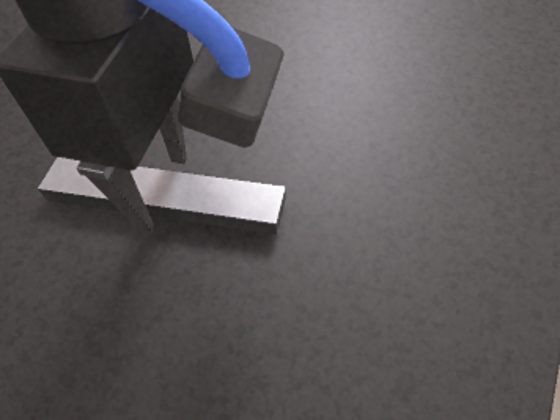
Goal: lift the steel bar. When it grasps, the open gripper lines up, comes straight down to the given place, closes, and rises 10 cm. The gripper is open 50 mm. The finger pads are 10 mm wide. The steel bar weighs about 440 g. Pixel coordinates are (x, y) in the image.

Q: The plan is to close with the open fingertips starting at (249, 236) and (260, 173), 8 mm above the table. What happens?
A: It swings in the fingers, since they grip too far from its center of mass.
